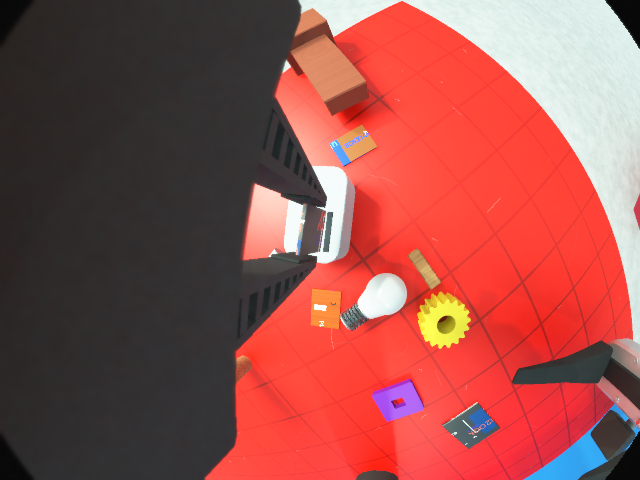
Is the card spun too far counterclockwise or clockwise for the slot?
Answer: Clockwise
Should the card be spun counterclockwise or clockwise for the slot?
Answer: Counterclockwise
